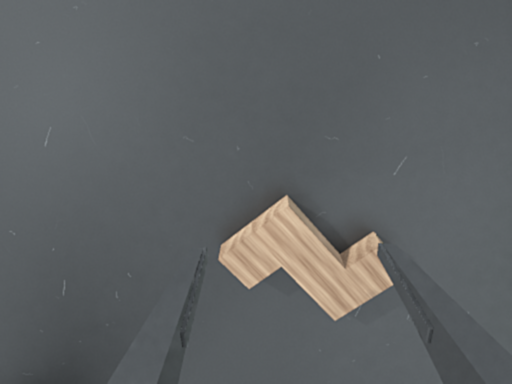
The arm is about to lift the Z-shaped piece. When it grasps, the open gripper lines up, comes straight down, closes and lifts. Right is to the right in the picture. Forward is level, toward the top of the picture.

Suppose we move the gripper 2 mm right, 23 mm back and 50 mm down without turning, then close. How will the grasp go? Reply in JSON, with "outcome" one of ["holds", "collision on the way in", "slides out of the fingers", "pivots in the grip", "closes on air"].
{"outcome": "closes on air"}

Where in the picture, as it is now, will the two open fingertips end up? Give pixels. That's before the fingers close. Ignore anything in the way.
(226, 240) and (346, 237)
